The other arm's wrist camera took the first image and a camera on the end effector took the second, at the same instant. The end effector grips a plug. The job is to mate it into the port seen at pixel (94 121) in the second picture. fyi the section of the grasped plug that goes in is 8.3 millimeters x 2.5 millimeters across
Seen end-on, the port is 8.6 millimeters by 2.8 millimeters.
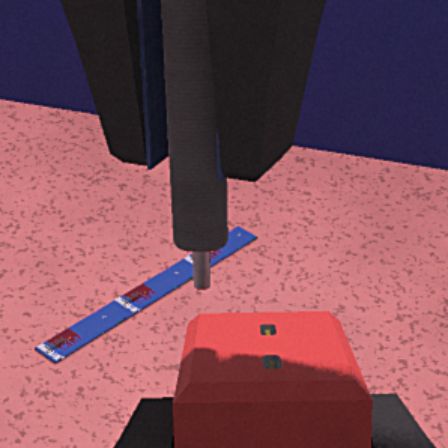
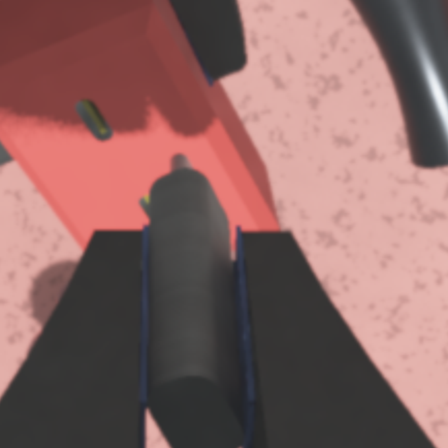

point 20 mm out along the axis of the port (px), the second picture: (108, 232)
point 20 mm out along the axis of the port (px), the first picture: (271, 226)
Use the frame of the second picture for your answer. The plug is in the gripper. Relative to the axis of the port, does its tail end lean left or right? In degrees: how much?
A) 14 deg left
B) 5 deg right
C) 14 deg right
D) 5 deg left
D
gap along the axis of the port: 12.0 mm
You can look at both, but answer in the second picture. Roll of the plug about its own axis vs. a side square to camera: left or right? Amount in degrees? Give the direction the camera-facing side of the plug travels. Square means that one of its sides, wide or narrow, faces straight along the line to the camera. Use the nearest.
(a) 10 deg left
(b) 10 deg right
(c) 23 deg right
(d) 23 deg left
d
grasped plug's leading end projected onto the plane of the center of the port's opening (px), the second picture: (177, 113)
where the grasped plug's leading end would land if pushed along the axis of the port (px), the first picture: (204, 356)
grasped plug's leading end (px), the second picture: (188, 177)
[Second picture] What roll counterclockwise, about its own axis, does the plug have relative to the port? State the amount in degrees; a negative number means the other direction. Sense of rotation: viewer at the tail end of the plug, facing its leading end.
+1
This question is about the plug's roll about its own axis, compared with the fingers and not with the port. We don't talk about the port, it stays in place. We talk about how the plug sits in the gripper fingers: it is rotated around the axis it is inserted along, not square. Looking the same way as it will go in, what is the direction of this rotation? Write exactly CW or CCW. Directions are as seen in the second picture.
CCW
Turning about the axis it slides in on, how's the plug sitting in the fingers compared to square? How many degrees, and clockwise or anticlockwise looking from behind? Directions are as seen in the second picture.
25 degrees anticlockwise
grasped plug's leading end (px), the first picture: (202, 278)
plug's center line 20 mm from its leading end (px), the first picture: (198, 148)
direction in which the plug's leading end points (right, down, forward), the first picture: [0.03, 0.81, 0.59]
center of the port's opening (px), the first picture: (272, 361)
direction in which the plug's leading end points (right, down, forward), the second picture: [0.04, -0.58, 0.81]
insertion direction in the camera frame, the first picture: [0.03, 0.94, 0.33]
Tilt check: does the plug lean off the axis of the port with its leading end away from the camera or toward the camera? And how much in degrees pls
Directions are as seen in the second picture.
16 deg away
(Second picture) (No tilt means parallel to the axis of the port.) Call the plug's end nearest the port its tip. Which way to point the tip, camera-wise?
Toward the camera.
